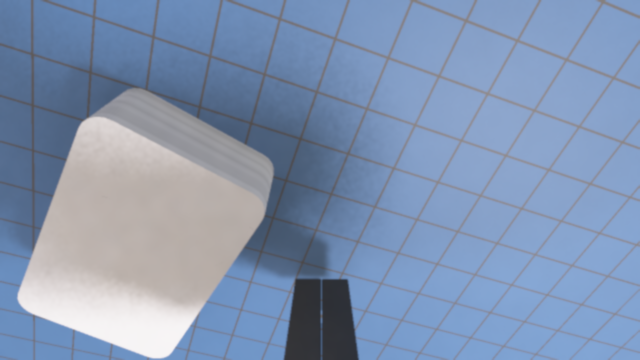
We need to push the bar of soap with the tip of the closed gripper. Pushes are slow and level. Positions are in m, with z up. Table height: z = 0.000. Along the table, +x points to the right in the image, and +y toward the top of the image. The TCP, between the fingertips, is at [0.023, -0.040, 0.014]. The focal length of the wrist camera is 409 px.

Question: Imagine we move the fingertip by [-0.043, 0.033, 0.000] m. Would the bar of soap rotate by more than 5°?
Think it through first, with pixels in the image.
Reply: The push goes from [321, 296] to [185, 218].
In the image, it goes mostly left.
The center of mass is at [147, 235]. Projected to the push's height, it's at [144, 239].
The push's line passes above the center of mass.
Pushing left, above the center of mass, turns it counterclockwise.
Answer: Yes.

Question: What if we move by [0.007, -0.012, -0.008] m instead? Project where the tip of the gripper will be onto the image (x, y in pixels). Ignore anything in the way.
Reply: [340, 305]
